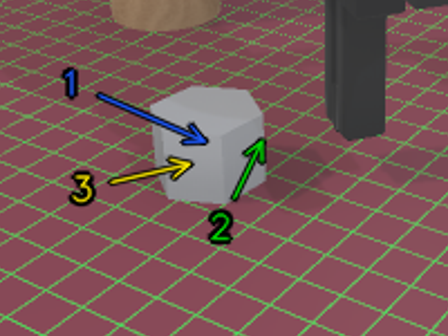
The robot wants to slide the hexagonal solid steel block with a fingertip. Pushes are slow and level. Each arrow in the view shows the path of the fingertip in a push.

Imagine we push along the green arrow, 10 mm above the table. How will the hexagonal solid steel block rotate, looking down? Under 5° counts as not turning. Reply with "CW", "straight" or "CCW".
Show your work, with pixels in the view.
The push goes from (234, 198) to (261, 141).
In the view, it goes mostly up.
The center of mass is at (208, 143). Projected to the push's height, it's at (208, 150).
The push's line passes right of the center of mass.
Pushing up, right of the center of mass, turns it counterclockwise.
Answer: CCW
